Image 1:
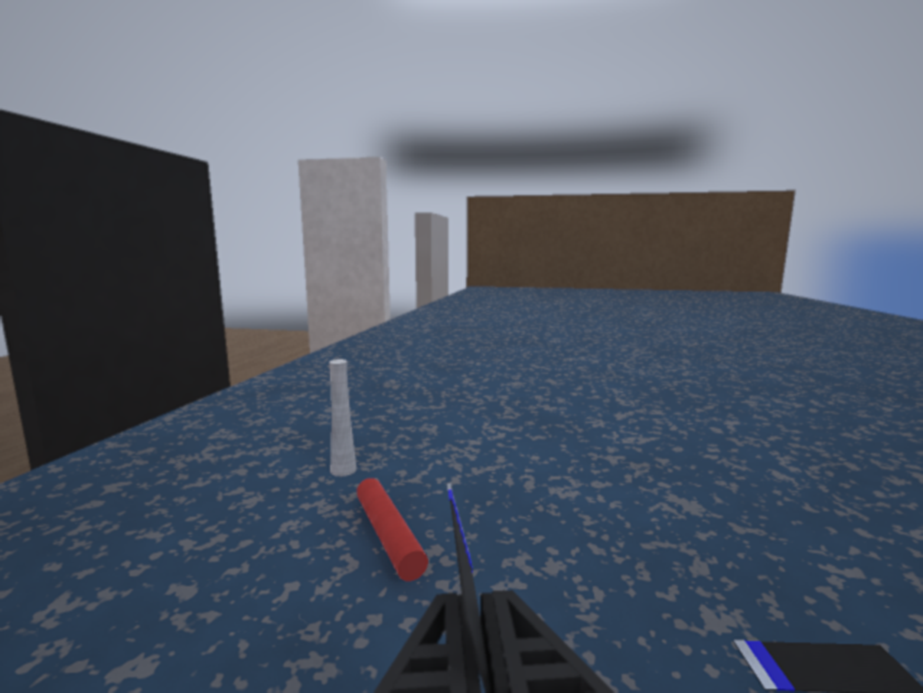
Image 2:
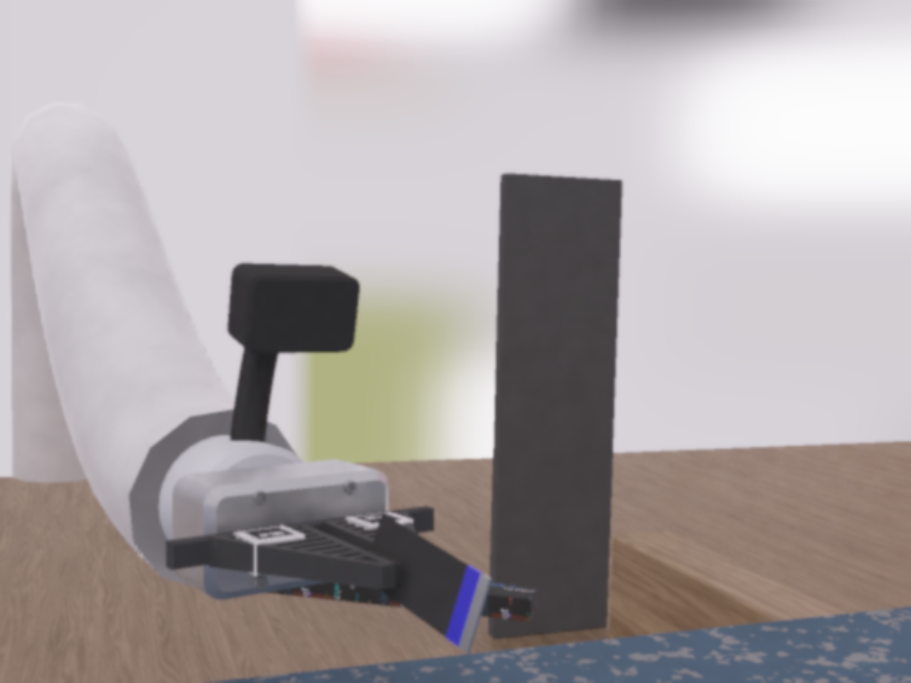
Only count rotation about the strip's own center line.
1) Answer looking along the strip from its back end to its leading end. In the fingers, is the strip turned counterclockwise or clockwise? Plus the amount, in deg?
counterclockwise, 15°

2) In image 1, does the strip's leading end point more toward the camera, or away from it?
away
